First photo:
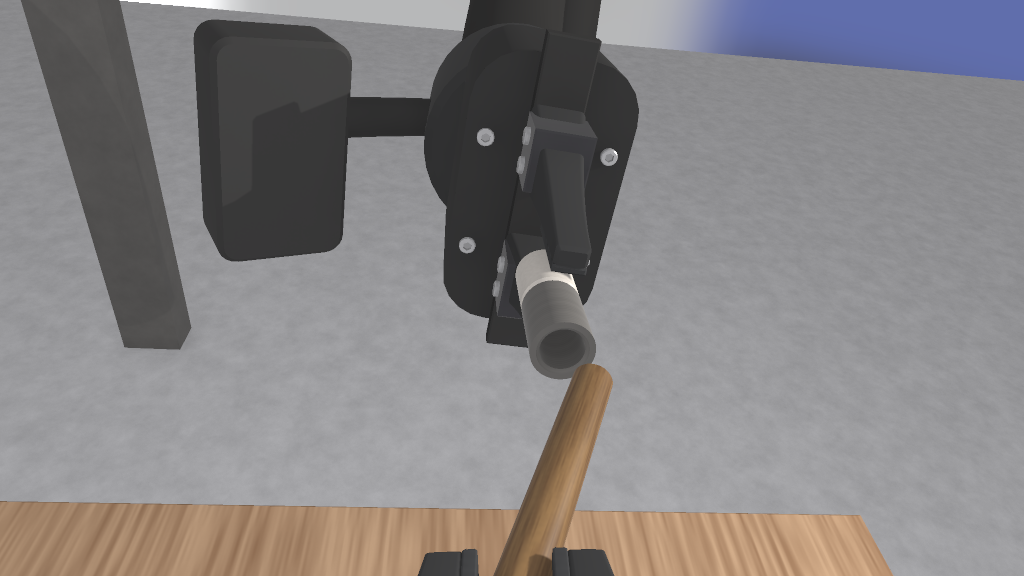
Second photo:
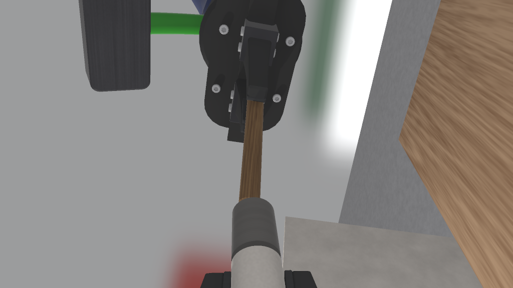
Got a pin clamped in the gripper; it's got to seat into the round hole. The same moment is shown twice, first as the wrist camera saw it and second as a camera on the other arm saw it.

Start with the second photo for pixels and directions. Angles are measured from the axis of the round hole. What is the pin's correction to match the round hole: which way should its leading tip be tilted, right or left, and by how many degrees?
Right, 6 degrees
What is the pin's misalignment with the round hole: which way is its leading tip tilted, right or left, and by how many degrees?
Left, 6 degrees
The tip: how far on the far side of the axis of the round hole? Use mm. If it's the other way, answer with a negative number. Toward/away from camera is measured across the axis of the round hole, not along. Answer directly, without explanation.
3.7
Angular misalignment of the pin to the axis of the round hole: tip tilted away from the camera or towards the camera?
Away
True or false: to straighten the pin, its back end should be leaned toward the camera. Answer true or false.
false
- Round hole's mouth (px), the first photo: (562, 351)
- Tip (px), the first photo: (592, 380)
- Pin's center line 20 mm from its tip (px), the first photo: (566, 454)
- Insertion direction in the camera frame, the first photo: [-0.07, -0.45, 0.89]
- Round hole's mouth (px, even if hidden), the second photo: (253, 214)
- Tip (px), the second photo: (249, 202)
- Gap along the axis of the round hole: 10.5 mm
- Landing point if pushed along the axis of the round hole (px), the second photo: (250, 223)
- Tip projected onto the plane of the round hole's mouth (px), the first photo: (582, 349)
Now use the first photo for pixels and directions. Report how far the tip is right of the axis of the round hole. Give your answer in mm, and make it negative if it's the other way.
3.8
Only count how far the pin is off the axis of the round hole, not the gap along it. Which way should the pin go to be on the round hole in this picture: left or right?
left
